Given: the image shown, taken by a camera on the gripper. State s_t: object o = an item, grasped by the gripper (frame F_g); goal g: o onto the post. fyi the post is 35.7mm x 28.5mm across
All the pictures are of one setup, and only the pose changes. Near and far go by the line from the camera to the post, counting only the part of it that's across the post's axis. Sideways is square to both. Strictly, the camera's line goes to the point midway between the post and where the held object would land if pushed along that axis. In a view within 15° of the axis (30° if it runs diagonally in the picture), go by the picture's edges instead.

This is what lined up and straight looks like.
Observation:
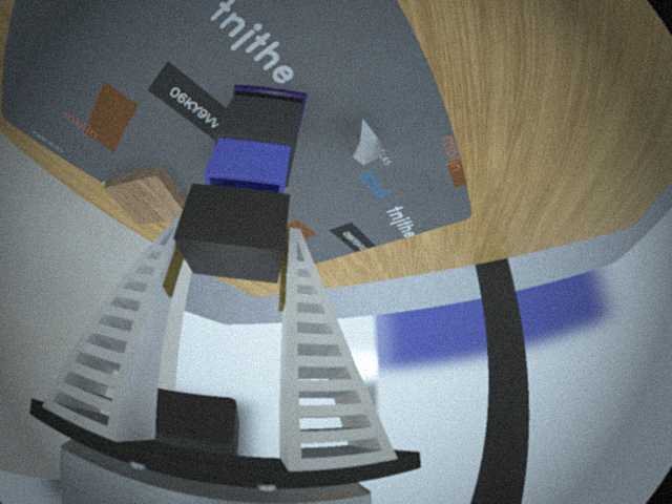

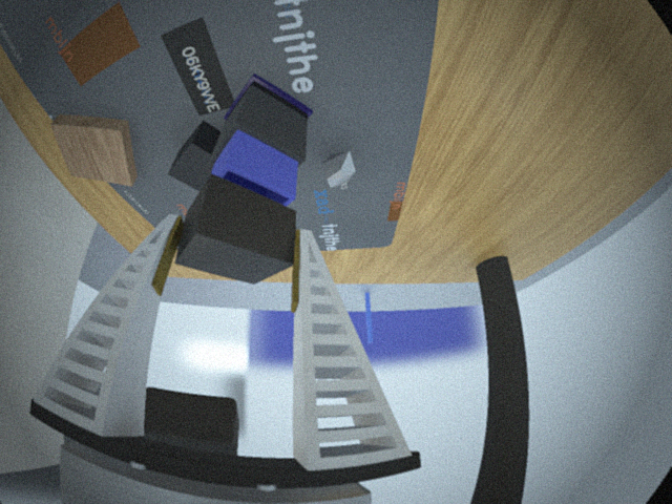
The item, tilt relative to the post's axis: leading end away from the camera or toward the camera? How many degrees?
toward, 1°
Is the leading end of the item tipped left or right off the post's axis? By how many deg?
left, 1°
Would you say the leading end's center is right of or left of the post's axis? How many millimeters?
left, 3 mm
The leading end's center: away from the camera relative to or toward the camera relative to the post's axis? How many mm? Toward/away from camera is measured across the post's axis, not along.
0 mm
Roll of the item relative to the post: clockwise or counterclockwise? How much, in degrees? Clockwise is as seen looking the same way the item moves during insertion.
clockwise, 2°
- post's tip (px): (247, 199)
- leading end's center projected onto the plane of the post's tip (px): (240, 197)
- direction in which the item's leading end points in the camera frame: [-0.03, -0.90, 0.43]

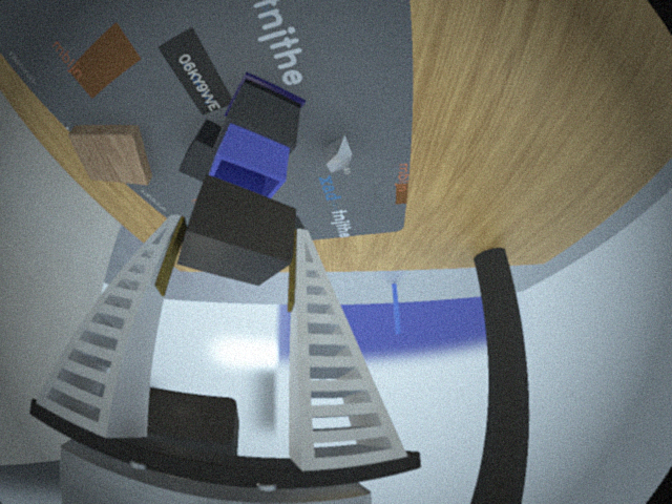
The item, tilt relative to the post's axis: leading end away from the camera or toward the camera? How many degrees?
away, 2°
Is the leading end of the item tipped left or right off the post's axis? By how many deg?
right, 1°
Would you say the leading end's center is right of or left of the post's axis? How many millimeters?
right, 1 mm
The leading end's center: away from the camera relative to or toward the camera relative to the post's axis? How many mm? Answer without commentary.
toward, 7 mm
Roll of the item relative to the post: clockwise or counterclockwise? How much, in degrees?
clockwise, 1°
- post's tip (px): (242, 184)
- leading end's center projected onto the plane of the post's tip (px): (246, 176)
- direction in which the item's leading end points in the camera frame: [0.00, -0.89, 0.46]

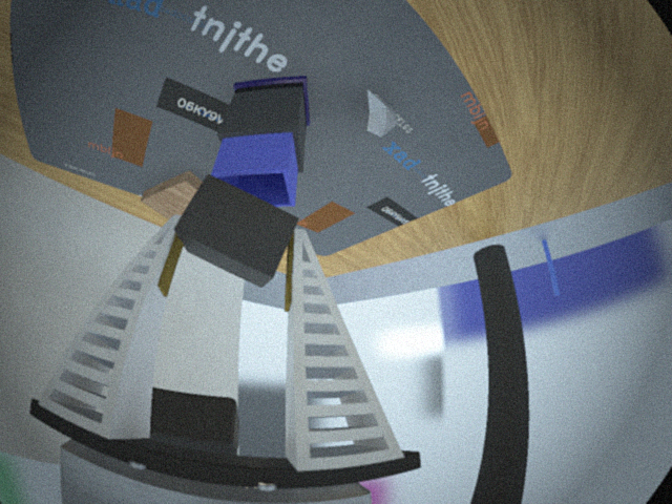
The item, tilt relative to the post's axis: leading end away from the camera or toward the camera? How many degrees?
toward, 7°
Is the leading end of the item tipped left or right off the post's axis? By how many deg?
right, 18°
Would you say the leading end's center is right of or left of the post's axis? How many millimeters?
left, 1 mm
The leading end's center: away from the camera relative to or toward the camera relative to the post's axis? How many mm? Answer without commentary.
toward, 3 mm
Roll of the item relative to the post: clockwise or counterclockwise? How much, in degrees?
clockwise, 23°
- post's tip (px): (255, 191)
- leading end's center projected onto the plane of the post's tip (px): (253, 187)
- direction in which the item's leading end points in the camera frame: [0.33, -0.87, 0.36]

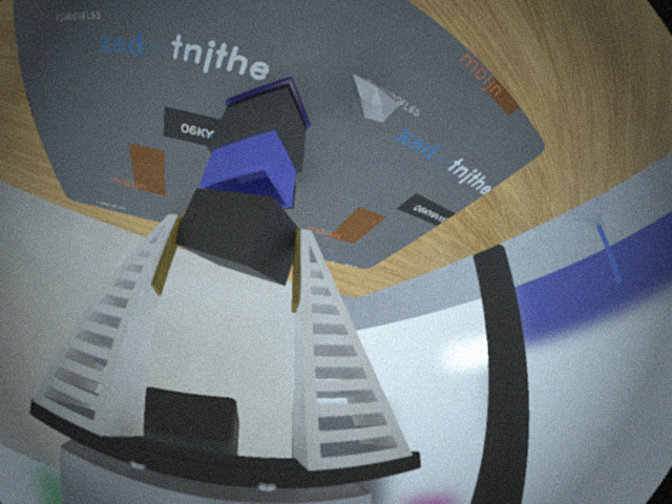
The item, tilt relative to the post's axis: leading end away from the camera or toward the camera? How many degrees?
toward, 18°
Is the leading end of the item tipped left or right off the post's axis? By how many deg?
right, 11°
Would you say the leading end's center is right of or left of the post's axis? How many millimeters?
right, 3 mm
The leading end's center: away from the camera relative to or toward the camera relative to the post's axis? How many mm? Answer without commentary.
toward, 2 mm
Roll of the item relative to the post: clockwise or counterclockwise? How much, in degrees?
clockwise, 3°
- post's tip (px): (245, 195)
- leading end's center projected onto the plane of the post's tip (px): (253, 194)
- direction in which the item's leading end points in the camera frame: [0.29, -0.93, 0.25]

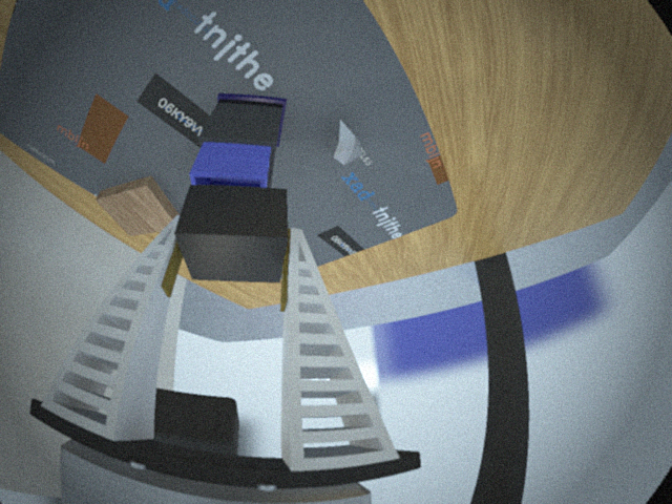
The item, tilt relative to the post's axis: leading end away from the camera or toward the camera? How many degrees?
away, 5°
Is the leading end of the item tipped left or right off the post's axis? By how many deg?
left, 2°
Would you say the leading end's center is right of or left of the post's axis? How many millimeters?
right, 6 mm
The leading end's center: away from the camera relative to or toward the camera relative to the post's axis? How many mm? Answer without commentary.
toward, 3 mm
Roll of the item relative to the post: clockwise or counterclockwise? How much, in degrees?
0°
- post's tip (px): (228, 197)
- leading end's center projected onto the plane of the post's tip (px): (242, 195)
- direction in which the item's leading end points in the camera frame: [-0.11, -0.82, 0.56]

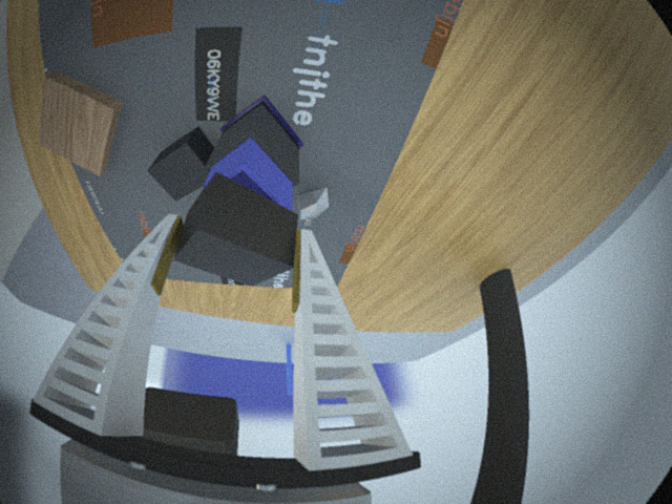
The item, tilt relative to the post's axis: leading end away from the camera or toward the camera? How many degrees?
toward, 11°
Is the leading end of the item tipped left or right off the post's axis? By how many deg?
right, 1°
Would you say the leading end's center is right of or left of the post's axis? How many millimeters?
left, 2 mm
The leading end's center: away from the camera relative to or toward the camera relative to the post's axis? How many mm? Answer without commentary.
toward, 1 mm
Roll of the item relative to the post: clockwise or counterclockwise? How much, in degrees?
counterclockwise, 15°
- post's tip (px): (245, 205)
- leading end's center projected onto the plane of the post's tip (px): (242, 202)
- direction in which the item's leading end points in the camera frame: [0.00, -0.89, 0.46]

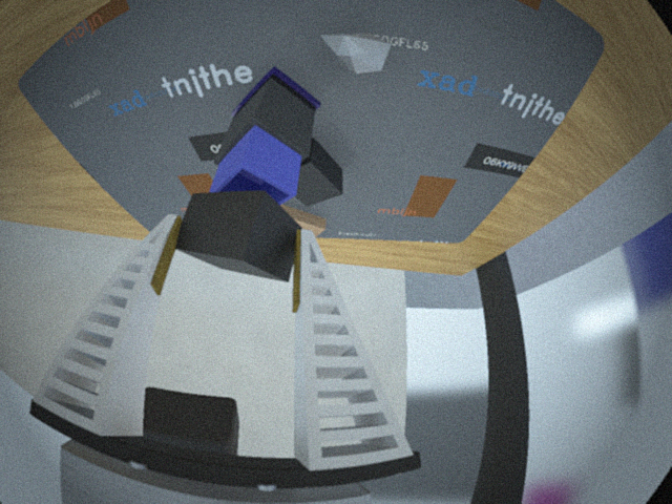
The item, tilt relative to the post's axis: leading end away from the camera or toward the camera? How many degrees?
toward, 12°
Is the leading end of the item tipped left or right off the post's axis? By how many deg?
right, 6°
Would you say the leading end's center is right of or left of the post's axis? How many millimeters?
right, 1 mm
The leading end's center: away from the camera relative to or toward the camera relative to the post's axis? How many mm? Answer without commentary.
toward, 2 mm
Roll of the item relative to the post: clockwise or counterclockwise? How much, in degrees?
clockwise, 25°
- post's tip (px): (248, 197)
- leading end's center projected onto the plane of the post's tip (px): (250, 195)
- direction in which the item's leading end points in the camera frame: [0.21, -0.94, 0.25]
